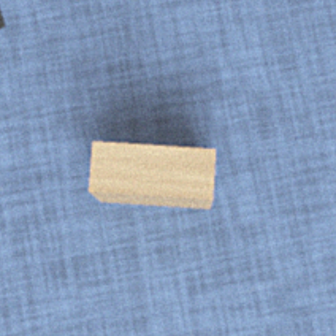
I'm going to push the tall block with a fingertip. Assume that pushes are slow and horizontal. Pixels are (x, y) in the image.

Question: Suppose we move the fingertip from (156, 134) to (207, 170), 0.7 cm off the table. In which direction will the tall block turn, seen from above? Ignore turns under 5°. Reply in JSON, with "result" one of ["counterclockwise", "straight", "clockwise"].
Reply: {"result": "clockwise"}
